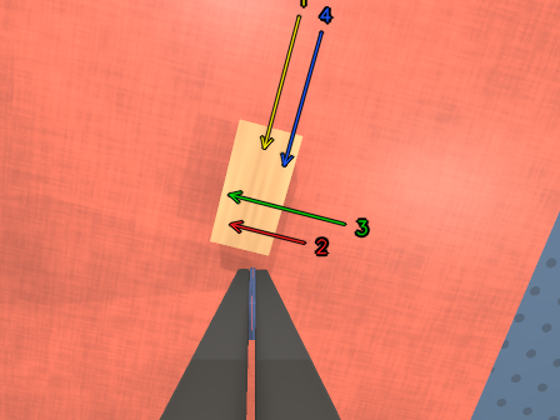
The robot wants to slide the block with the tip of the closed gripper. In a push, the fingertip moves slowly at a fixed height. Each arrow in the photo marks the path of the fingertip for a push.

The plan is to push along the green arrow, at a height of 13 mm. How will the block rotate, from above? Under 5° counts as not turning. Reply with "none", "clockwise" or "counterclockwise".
clockwise
